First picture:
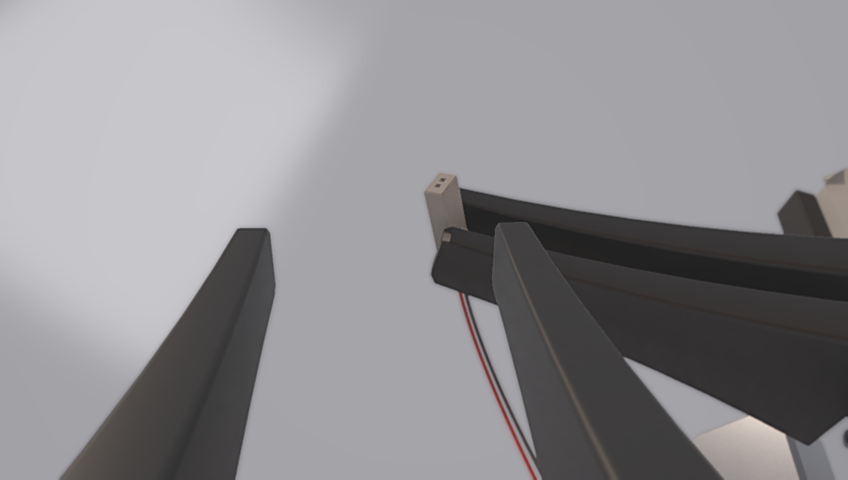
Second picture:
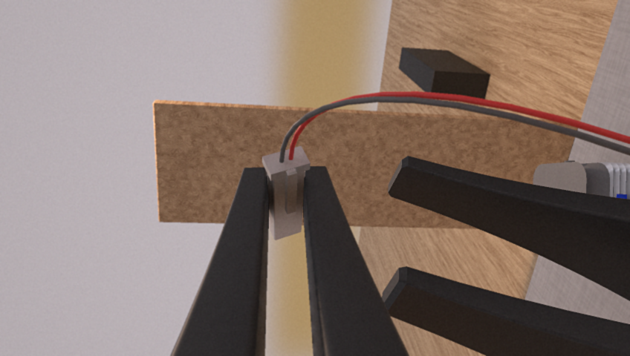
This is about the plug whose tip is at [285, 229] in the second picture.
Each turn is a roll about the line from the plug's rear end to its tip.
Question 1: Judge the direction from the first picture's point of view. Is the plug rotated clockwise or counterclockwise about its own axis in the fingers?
Clockwise
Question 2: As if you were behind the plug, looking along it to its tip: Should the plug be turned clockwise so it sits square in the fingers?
Yes
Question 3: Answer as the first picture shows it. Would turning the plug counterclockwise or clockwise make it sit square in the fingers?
Counterclockwise
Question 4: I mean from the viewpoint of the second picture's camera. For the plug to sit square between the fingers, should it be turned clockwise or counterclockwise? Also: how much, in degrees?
Clockwise, 20°
